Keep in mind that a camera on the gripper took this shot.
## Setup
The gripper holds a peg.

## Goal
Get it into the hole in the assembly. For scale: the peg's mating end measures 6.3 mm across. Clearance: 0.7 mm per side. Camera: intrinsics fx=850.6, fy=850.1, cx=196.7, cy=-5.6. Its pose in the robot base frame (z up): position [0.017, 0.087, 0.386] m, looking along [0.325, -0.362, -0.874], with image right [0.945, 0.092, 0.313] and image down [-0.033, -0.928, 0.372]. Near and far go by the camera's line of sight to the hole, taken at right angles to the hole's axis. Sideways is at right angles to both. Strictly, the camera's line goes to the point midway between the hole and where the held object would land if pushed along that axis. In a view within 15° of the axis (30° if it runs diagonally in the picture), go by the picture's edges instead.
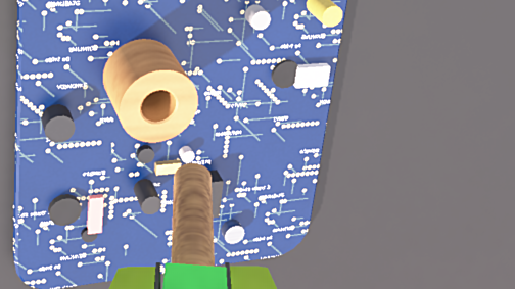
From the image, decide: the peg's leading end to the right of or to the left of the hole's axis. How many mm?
left, 1 mm
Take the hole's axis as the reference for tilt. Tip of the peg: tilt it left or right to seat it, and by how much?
Left by 16°
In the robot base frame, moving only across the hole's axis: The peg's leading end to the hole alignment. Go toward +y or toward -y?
-y
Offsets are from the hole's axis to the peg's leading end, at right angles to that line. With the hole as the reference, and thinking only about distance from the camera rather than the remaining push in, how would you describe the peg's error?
Closer to the camera than the target
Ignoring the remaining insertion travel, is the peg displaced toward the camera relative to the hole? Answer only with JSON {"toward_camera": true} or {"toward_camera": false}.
{"toward_camera": true}
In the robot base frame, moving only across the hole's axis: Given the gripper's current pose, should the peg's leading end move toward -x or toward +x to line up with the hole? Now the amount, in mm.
+x, 6 mm
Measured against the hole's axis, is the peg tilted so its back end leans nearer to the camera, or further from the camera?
nearer
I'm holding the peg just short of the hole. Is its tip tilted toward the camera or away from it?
Away from the camera.
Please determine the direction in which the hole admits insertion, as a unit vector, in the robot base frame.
[0.00, 0.00, -1.00]
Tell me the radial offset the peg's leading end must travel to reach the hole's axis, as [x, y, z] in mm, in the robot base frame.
[6.3, -8.9, 0.0]
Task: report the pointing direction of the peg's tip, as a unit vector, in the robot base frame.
[0.31, 0.03, -0.95]
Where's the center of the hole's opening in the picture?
[159, 106]
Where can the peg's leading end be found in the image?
[192, 178]
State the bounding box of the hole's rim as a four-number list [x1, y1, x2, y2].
[141, 90, 176, 122]
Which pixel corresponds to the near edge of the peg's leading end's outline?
[185, 164]
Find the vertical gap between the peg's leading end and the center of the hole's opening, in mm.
40 mm
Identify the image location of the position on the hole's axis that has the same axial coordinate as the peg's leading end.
[222, 218]
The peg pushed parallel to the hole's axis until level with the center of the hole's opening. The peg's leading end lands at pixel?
[133, 71]
